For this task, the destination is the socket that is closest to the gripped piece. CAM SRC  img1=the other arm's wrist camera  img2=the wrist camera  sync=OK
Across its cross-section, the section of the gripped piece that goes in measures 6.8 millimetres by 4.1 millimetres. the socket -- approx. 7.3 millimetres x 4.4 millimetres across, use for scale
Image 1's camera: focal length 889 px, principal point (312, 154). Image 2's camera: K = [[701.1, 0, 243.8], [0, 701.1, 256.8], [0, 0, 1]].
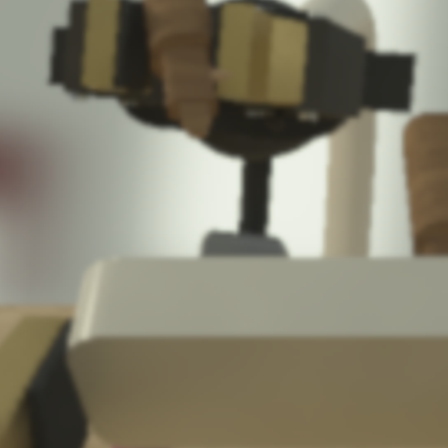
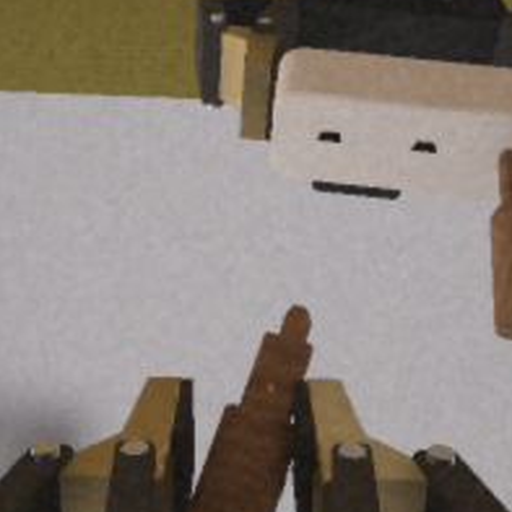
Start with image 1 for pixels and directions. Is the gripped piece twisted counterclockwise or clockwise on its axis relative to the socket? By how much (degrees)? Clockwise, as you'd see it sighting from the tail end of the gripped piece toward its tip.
Unclear from this view: somewhere between 2.0 degrees clockwise and 35.0 degrees counterclockwise. A closer look or another angle would help.
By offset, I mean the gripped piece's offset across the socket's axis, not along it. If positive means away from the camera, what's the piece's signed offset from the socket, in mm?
+3.0 mm
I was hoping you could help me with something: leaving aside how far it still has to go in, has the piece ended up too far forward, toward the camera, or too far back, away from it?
back
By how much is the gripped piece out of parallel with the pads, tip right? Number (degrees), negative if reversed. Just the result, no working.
18.3
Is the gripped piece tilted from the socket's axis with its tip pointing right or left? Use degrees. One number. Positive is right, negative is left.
11.3
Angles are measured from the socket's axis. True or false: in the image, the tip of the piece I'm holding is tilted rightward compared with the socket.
True
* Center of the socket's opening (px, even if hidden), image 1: (186, 327)
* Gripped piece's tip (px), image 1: (197, 135)
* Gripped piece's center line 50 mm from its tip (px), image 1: (176, 7)
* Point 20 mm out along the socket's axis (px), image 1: (196, 242)
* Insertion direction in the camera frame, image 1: [0.00, 0.71, -0.71]
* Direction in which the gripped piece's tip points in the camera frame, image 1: [0.20, 0.70, -0.69]
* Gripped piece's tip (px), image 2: (300, 308)
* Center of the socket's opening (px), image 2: (329, 136)
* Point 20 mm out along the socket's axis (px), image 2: (324, 197)
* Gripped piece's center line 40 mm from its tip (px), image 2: (244, 475)
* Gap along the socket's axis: 53.5 mm
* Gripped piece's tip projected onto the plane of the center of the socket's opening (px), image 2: (319, 129)
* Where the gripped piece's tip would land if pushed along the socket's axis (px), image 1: (170, 335)
